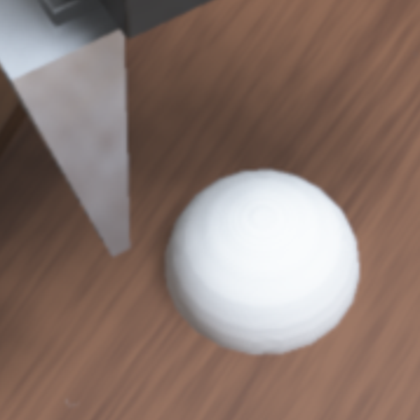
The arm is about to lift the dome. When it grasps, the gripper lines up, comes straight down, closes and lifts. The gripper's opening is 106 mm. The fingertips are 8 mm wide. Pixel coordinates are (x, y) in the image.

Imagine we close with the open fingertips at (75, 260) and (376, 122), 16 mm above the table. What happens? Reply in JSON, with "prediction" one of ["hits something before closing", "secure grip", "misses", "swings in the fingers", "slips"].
{"prediction": "slips"}
